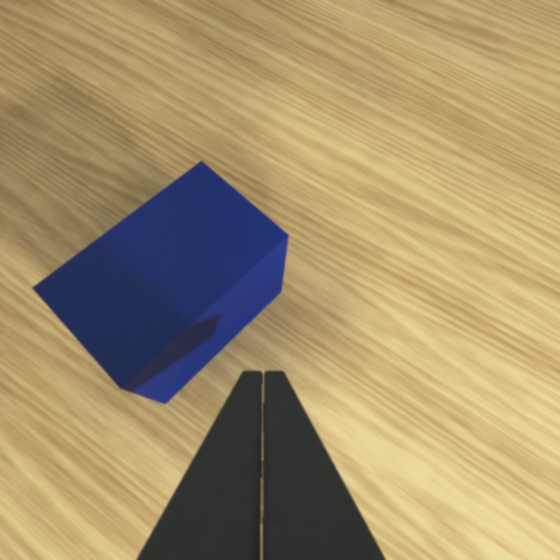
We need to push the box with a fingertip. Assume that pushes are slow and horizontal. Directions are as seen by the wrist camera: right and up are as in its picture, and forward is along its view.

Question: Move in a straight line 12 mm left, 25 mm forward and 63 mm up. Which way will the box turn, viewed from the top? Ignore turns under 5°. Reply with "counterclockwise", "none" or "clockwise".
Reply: counterclockwise

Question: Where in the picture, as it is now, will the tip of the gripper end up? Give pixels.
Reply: [232, 192]

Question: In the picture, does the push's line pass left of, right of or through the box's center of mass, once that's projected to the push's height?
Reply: Right of it

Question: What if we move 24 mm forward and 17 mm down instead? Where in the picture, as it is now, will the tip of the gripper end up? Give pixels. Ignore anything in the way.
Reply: [266, 416]

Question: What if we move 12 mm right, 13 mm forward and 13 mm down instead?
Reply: [301, 416]

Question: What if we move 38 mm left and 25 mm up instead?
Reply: [131, 302]
